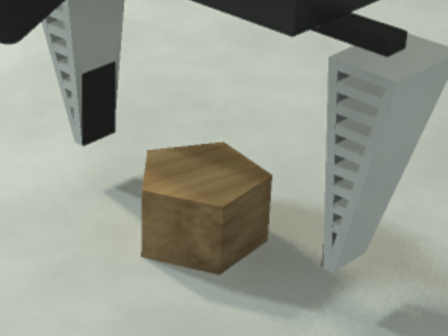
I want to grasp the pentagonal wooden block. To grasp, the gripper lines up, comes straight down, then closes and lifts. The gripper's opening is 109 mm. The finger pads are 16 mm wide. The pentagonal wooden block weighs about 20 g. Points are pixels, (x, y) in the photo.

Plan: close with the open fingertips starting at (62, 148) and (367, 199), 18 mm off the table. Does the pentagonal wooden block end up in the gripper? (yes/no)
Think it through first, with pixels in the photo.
Way in: clear.
The fingers overlap it by 8 mm from their tips.
Width at the pads: 43 mm
Once gripped, the pads press on it about 20° from head-on.
Weight: about 20 g
Center of mass: (200, 205), 13 mm horizontally from the middle of where it's gripped
The pads can hold that.
Answer: yes
